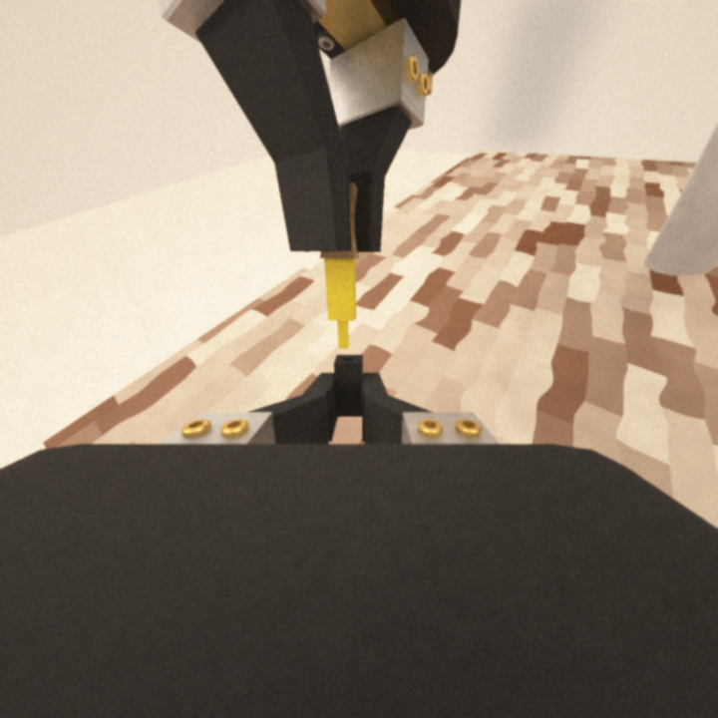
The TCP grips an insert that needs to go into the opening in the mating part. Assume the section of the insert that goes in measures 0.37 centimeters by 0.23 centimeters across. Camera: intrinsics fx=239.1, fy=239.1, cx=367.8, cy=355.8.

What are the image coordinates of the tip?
[343, 347]
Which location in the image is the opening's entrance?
[348, 358]
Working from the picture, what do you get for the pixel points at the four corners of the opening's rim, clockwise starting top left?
[343, 357], [354, 357], [354, 360], [343, 360]
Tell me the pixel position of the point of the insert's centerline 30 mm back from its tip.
[340, 263]
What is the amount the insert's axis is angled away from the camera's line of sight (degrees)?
70°
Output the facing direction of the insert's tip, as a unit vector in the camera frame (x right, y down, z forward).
[0.00, 0.93, 0.38]
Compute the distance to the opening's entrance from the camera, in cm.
9.3 cm
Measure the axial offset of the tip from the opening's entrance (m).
0.0046 m
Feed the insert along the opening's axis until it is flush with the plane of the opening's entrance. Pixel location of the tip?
[344, 358]
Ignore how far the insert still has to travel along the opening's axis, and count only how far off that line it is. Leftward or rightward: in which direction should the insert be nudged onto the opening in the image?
Rightward
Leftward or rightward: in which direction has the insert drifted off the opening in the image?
Leftward
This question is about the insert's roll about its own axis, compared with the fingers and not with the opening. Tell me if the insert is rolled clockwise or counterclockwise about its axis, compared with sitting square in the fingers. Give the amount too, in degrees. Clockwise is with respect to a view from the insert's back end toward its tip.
Hard to tell from this view: somewhere between 6° counterclockwise and 54° counterclockwise. A closer look or another angle would help.
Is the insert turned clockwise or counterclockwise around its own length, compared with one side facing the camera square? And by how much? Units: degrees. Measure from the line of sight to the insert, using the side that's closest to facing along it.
Unclear from this view: probably between 49° clockwise and 1° clockwise. I'd look again from closer, or from another side.
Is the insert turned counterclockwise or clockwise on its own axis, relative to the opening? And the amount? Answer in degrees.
Hard to tell from this view: somewhere between 42° clockwise and 6° counterclockwise. A closer look or another angle would help.
